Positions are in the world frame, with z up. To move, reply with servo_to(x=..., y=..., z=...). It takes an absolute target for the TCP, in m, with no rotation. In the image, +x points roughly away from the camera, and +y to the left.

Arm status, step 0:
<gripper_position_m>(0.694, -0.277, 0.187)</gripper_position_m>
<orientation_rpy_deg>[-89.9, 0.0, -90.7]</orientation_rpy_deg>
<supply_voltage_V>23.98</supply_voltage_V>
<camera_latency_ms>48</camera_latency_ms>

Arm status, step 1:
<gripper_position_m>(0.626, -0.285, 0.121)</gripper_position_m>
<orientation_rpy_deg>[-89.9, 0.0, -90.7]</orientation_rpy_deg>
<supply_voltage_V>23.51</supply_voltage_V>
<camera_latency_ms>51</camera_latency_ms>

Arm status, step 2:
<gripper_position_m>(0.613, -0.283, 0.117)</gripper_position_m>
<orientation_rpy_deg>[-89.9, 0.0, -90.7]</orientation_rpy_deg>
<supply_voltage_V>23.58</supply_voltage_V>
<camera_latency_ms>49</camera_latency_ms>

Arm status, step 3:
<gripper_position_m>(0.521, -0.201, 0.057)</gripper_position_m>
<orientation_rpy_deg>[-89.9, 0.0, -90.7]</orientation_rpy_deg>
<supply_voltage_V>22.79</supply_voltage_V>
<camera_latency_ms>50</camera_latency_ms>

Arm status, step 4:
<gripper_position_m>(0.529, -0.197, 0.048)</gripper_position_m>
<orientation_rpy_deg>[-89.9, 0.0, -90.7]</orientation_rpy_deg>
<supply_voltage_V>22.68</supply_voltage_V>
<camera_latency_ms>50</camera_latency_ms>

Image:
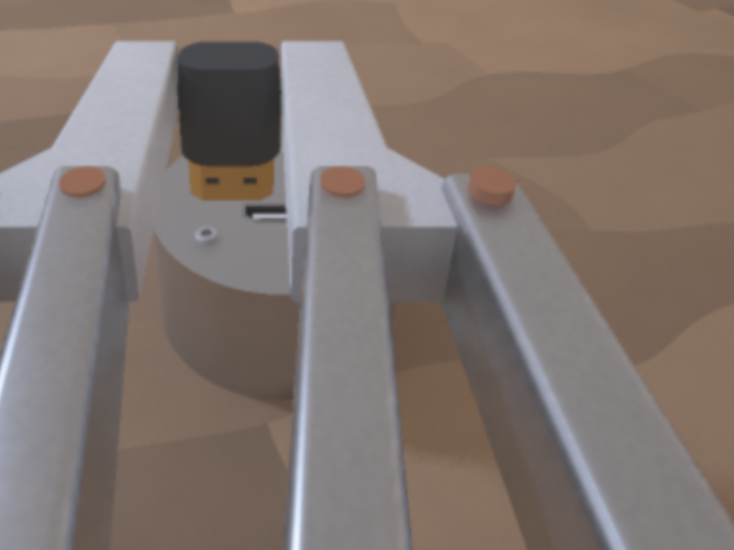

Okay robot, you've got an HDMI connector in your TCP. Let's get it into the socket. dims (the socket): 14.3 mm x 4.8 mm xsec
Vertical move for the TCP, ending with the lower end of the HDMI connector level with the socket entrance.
servo_to(x=0.529, y=-0.197, z=0.031)

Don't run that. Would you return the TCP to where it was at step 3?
servo_to(x=0.521, y=-0.201, z=0.057)

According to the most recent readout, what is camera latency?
50 ms
